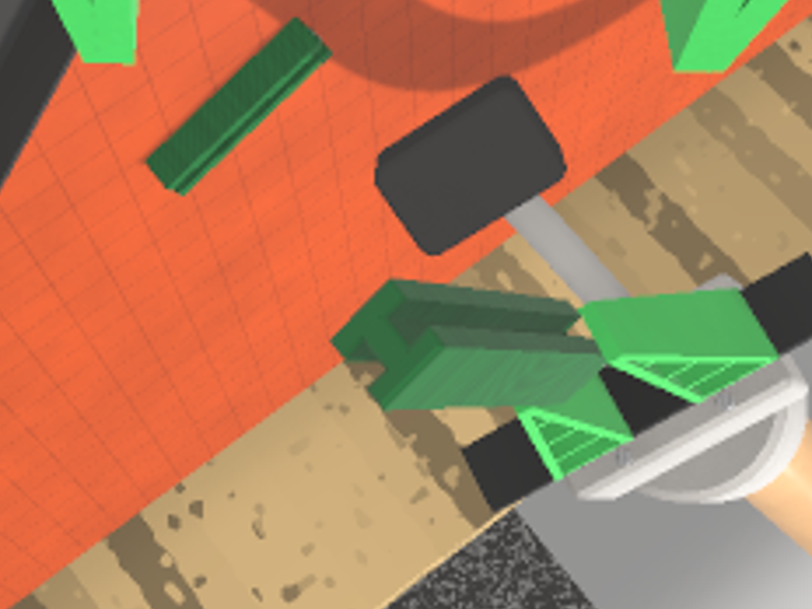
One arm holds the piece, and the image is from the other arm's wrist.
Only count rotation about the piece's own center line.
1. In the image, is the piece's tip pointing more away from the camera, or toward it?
toward

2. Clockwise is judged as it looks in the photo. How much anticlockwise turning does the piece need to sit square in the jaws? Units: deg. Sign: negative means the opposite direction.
-11.9

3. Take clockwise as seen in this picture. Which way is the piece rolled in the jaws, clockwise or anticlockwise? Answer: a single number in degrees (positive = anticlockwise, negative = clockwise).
11.9

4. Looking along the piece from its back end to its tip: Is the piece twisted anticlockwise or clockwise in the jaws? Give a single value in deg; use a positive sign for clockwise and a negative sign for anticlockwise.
11.9

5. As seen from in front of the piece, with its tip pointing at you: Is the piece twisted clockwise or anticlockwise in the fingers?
anticlockwise
